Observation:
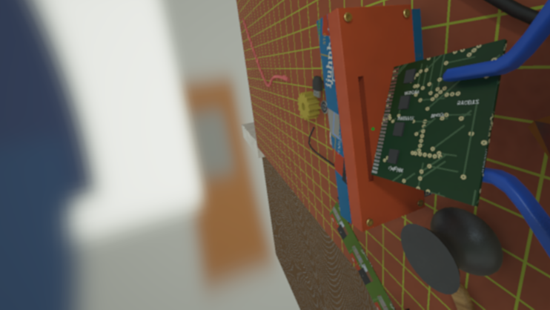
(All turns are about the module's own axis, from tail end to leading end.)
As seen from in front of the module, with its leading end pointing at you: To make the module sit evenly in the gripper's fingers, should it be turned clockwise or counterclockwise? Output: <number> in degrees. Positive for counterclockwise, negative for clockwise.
-14
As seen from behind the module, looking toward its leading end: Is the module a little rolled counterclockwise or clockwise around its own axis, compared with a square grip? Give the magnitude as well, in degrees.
clockwise, 14 degrees
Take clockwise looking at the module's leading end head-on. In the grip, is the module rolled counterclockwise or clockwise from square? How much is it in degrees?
counterclockwise, 14 degrees
